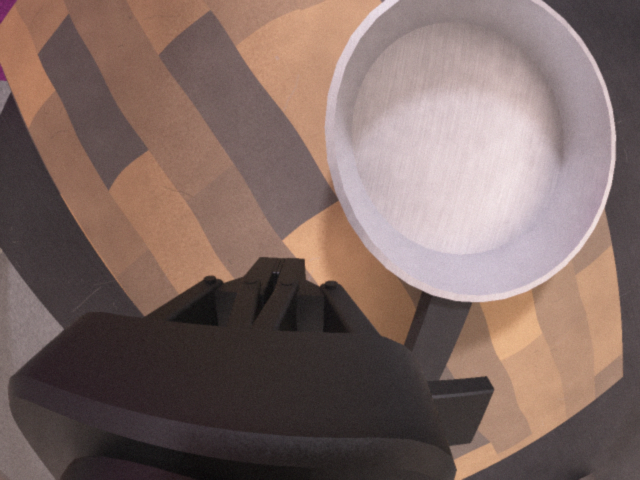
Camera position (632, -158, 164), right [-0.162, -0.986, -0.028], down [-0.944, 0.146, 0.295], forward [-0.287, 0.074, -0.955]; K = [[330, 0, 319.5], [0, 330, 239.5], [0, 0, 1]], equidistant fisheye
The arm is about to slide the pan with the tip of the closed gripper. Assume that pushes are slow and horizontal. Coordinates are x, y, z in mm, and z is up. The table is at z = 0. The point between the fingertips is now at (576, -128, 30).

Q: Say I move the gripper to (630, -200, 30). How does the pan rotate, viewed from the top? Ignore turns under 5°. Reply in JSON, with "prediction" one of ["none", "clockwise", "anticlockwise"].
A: {"prediction": "clockwise"}
